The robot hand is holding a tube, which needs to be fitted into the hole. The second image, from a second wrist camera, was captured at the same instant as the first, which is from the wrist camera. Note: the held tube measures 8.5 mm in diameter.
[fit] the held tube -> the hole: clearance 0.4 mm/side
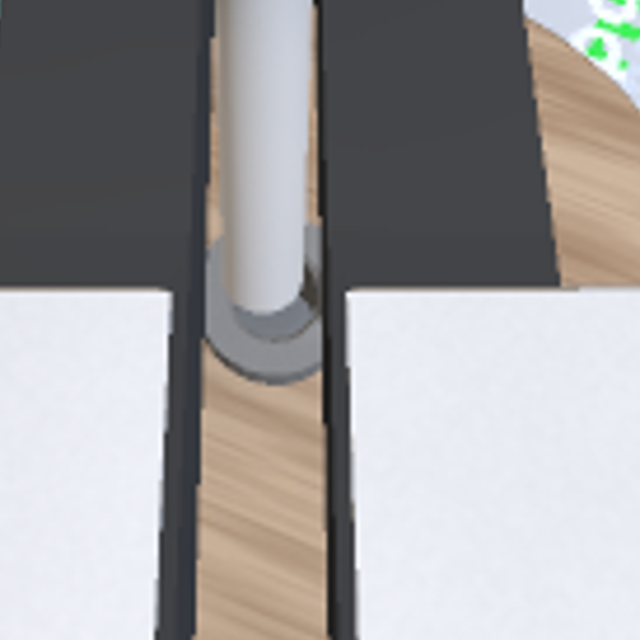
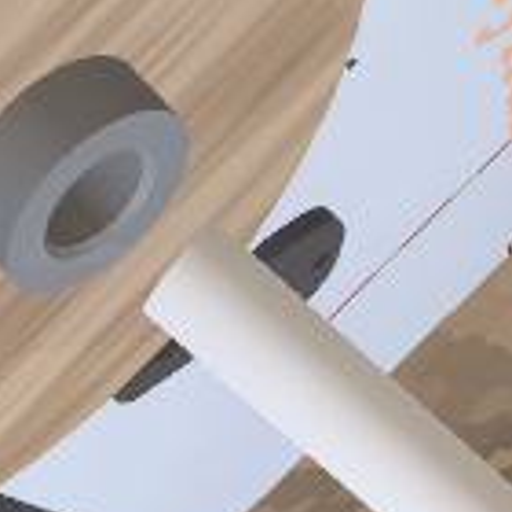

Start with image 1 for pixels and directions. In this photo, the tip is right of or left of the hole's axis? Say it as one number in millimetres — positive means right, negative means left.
-1
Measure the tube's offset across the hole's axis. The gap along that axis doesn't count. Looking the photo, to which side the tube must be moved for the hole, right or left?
Right
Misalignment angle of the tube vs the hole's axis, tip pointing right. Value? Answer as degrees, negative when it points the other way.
-1
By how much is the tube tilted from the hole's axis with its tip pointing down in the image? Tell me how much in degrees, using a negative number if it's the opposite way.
+16
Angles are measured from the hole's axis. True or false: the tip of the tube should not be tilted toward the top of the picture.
False
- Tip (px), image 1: (262, 276)
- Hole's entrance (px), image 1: (275, 292)
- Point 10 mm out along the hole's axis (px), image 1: (274, 268)
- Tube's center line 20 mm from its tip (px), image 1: (262, 167)
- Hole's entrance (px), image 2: (101, 205)
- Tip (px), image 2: (180, 267)
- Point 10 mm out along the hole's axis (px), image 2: (192, 302)
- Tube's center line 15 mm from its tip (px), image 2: (337, 405)
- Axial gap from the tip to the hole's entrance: 8 mm
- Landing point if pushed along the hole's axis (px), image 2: (108, 191)
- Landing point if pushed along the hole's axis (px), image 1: (263, 294)
